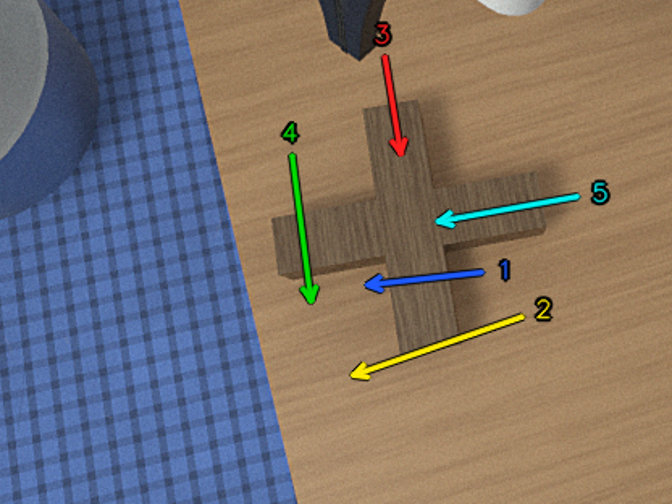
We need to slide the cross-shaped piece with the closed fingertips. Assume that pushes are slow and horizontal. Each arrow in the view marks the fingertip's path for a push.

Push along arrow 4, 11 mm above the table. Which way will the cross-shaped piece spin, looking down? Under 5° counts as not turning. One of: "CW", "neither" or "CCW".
CCW

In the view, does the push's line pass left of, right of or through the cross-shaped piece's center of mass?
Left of it

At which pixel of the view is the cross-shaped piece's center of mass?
(412, 226)

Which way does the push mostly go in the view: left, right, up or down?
down

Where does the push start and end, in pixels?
From (292, 155) to (311, 300)
